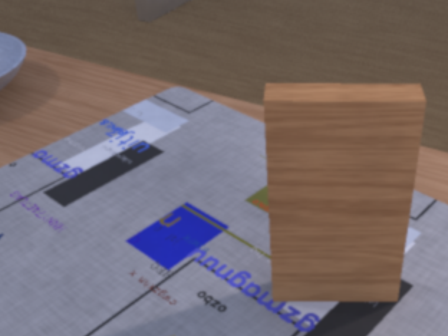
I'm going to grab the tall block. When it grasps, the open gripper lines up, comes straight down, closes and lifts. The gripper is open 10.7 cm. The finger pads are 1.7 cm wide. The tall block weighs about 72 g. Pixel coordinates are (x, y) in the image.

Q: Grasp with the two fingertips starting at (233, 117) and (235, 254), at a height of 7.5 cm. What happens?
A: The fingers miss it, and close on air.
